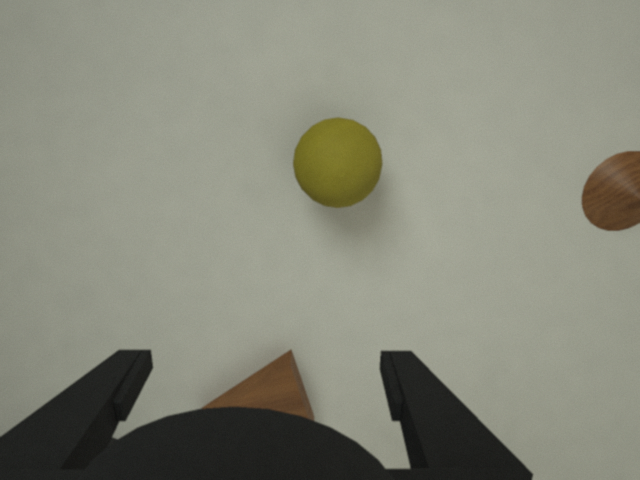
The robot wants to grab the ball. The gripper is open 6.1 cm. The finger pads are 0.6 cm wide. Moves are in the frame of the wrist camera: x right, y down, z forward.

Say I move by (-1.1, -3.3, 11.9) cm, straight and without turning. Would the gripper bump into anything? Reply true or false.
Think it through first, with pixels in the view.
Path of the gripper's tip: (267, 358) to (273, 238)
Height above the table: 16.5 cm to 4.2 cm
Nothing is in the way.
Answer: false
